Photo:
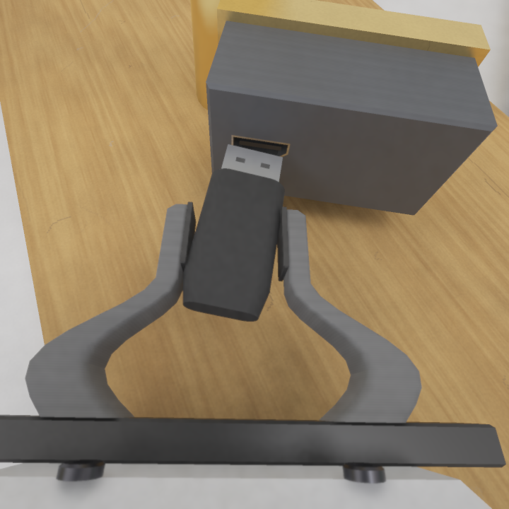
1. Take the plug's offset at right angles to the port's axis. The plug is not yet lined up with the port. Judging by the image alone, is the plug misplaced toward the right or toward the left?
Toward the left

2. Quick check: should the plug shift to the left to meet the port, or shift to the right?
It should shift to the right.

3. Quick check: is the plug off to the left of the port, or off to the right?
It's off to the left.

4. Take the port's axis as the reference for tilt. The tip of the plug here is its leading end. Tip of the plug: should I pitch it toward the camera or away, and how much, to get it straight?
Away, 2°

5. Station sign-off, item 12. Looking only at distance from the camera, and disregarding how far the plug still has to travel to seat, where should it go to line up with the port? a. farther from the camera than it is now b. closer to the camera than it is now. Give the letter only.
a

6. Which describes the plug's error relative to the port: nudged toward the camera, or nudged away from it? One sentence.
It's nudged toward the camera.

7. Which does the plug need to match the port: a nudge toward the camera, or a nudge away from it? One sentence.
It needs a nudge away from the camera.

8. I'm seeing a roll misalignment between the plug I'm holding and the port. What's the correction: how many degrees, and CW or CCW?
5° CCW

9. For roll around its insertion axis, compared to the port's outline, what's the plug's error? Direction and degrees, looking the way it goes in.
Clockwise 5°
